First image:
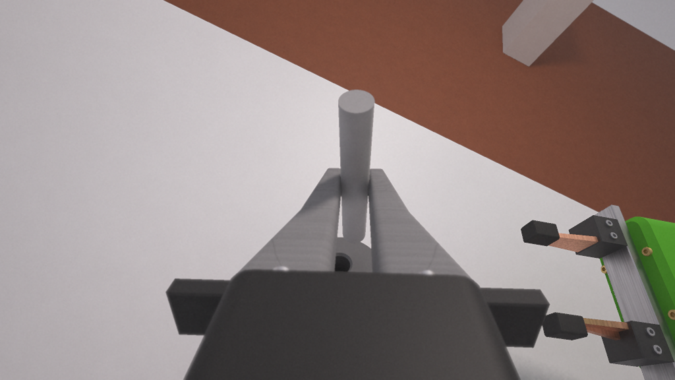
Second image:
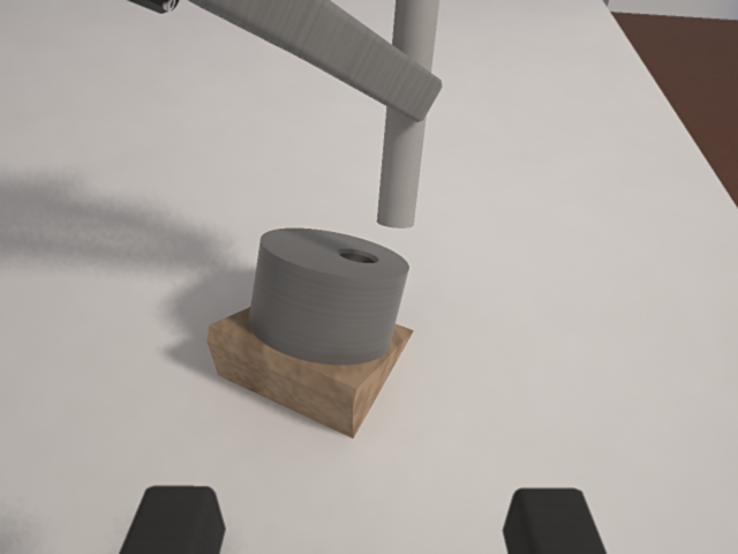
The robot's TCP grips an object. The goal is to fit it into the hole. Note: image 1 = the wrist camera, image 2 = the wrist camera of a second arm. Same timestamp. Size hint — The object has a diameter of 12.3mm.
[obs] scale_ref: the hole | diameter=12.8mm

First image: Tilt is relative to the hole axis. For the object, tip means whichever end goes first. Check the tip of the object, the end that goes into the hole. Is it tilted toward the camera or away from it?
Away from it
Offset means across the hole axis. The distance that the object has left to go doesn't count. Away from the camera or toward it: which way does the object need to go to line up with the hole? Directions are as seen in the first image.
toward
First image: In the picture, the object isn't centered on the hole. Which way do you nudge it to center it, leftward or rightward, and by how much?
Leftward, 9.6 mm
